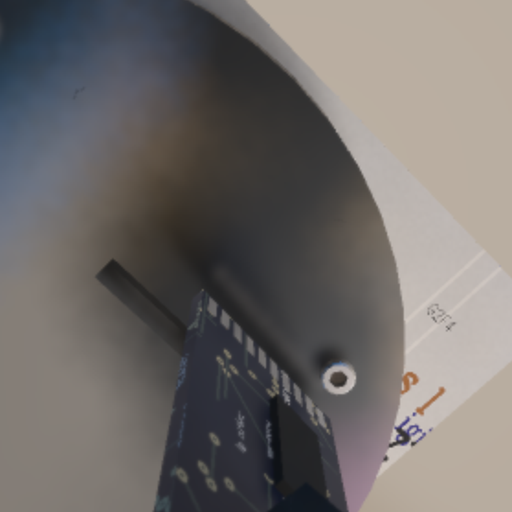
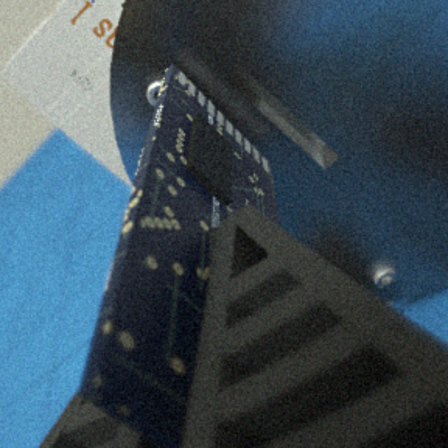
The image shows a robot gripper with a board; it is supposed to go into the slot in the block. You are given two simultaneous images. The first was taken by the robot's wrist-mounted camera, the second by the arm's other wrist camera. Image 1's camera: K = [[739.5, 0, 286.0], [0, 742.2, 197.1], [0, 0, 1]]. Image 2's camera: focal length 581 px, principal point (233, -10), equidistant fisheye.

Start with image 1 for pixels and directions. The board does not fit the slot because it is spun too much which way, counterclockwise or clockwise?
clockwise
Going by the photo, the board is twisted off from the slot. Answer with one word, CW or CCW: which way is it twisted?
CW
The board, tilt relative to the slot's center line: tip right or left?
left
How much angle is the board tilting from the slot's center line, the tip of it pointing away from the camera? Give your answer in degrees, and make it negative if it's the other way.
-2
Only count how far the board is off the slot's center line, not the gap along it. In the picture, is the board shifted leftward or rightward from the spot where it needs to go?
It's shifted rightward.
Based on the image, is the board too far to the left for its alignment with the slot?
No
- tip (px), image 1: (263, 359)
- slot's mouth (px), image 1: (177, 335)
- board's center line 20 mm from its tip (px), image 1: (268, 467)
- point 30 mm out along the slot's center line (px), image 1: (125, 493)
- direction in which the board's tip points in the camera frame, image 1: [-0.05, -0.25, 0.97]
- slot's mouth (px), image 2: (284, 119)
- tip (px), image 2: (219, 119)
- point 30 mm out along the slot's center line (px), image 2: (320, 244)
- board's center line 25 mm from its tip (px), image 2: (217, 215)
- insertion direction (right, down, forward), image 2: [-0.05, -0.25, 0.97]
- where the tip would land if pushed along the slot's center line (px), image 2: (219, 110)
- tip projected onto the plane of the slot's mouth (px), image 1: (263, 350)
